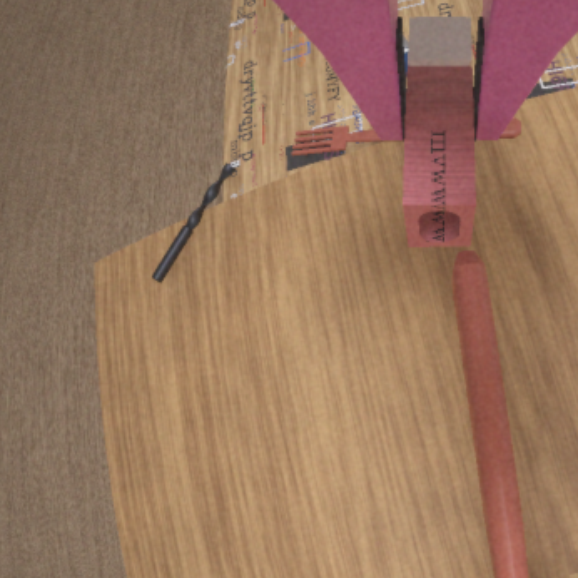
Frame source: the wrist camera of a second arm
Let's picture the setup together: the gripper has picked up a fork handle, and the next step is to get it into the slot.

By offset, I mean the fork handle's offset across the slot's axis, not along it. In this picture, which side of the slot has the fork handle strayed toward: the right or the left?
It has strayed toward the right.
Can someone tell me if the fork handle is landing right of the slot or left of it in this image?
It's landing right of it.
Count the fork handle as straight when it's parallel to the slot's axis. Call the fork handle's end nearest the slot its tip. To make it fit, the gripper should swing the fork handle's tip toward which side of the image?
Right
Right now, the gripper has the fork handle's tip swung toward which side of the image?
Left
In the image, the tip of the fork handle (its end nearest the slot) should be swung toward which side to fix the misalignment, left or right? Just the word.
right
